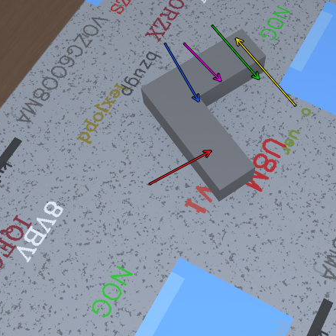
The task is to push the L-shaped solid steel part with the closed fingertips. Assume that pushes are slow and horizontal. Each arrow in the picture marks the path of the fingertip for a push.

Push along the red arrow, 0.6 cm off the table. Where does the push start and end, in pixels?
From (149, 183) to (210, 151)

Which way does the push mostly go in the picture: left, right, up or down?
right

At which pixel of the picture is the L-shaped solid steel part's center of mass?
(206, 108)

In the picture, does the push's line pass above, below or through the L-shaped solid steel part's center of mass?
Below it

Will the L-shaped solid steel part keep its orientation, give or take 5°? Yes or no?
No
